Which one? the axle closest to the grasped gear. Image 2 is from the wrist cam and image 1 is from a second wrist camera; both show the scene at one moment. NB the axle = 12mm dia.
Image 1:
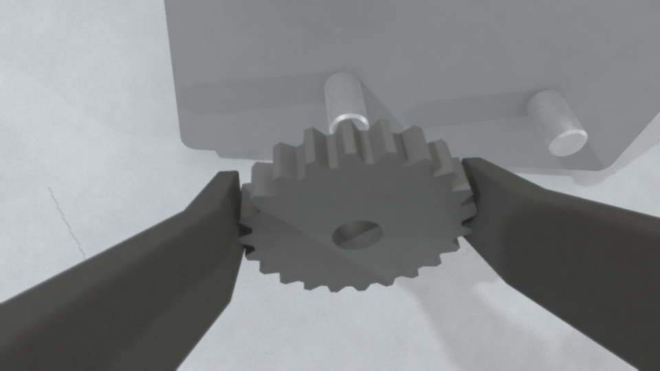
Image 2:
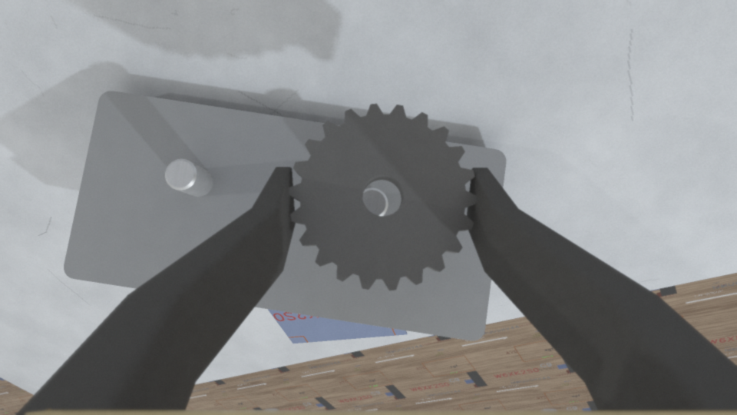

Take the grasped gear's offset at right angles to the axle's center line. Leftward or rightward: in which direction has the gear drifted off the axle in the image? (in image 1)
Leftward

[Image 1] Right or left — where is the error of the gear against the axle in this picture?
Left

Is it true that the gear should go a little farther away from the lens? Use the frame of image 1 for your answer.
Yes

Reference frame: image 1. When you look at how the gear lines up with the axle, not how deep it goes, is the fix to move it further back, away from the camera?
Yes
